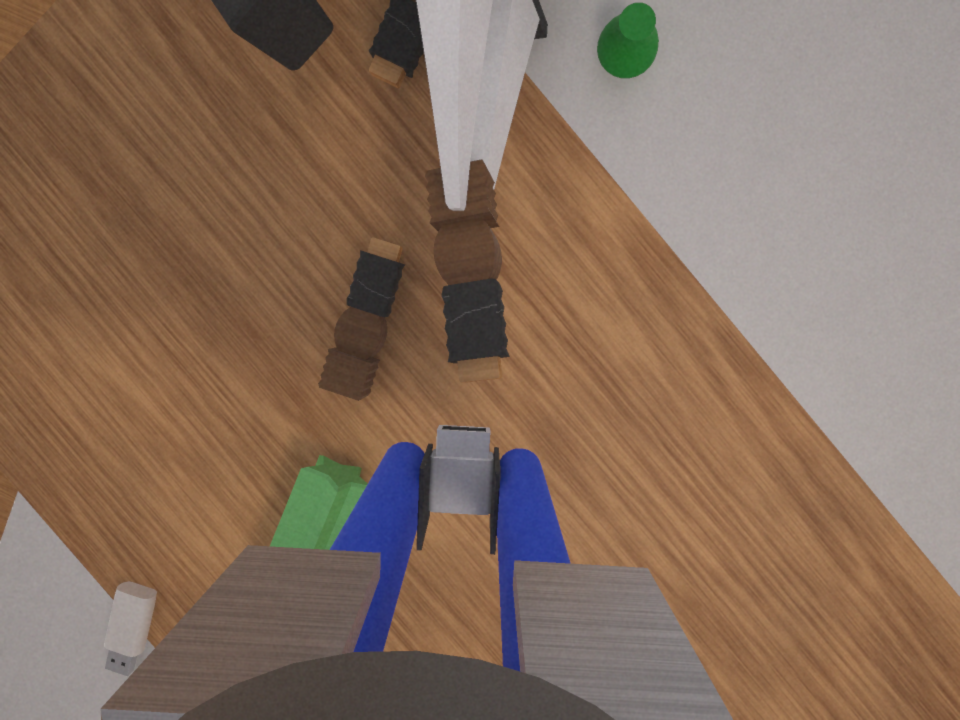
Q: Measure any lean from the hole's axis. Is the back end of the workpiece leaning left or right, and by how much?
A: Left, 9°
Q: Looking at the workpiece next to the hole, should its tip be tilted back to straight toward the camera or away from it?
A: Its tip should be tilted back away from the camera.
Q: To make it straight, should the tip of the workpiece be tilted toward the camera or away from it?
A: The tip should be tilted 9° away from the camera.
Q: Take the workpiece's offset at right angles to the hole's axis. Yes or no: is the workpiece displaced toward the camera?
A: No
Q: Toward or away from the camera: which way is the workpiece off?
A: Away from the camera
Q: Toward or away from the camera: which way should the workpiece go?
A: Toward the camera
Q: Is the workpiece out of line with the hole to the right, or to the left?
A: right
